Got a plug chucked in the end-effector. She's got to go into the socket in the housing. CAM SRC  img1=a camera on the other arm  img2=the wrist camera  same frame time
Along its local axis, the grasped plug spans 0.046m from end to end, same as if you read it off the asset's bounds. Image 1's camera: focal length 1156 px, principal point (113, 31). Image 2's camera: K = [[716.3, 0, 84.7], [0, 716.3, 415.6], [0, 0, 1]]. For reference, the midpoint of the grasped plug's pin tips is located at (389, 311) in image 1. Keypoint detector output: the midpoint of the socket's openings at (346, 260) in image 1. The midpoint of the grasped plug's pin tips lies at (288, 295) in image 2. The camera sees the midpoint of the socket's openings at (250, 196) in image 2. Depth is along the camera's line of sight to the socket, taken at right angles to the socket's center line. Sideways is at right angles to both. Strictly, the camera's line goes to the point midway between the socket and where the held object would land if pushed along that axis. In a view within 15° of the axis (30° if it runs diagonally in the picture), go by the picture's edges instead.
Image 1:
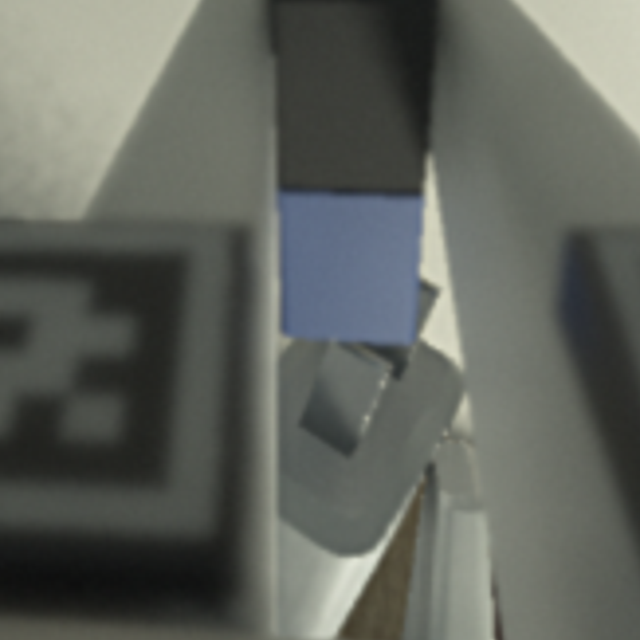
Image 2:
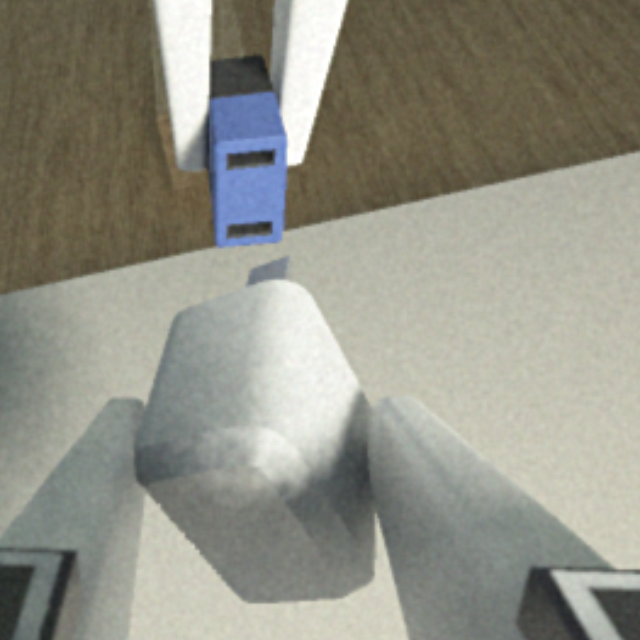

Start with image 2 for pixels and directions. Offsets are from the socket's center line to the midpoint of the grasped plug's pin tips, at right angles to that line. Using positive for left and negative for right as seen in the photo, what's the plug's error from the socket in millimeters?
-2.7 mm
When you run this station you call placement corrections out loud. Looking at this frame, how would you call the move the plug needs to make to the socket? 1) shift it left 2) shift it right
1
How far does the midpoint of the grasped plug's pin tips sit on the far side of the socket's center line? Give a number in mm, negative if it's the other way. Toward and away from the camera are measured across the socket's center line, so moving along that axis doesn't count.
9.3
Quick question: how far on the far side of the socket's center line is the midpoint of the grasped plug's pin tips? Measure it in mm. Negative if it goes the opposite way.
9.3
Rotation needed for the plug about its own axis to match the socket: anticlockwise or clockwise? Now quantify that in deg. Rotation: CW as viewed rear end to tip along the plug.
27° clockwise
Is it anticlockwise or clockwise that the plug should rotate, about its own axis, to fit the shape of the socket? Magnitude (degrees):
27° clockwise
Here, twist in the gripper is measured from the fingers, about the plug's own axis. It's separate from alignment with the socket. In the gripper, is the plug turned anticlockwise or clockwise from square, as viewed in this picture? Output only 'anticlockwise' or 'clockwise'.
anticlockwise
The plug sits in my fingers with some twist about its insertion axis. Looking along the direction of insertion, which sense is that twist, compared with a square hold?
Counterclockwise
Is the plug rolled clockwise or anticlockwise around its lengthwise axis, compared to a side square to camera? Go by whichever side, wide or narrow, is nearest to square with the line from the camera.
Anticlockwise
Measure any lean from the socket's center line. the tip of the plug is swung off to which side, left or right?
right
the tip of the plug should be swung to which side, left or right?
left
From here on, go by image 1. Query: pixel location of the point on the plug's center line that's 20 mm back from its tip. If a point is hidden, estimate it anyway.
(343, 420)
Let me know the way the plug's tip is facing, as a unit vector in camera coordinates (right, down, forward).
[0.11, -0.78, -0.62]
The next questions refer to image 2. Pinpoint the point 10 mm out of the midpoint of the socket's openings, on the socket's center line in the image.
(256, 228)
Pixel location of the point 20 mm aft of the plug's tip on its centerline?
(274, 385)
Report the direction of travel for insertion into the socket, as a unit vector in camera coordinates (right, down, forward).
[0.06, -0.72, 0.70]
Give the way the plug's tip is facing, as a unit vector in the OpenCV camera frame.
[0.28, -0.73, 0.63]
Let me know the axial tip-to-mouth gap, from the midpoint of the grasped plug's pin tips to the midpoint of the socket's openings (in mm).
16.3
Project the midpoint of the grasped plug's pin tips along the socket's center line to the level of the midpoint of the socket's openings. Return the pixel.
(276, 239)
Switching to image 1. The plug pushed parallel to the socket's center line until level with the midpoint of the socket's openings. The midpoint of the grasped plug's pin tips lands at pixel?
(395, 196)
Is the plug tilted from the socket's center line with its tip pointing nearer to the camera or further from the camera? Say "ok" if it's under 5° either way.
ok
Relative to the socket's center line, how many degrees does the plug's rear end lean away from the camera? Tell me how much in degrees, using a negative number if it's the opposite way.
1
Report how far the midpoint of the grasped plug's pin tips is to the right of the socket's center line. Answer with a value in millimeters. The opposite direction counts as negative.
4.2
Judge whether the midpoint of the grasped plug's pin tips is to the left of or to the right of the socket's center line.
Right
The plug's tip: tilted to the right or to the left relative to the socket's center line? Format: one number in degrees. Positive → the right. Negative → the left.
13
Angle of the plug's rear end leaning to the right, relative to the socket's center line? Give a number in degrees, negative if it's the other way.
-13
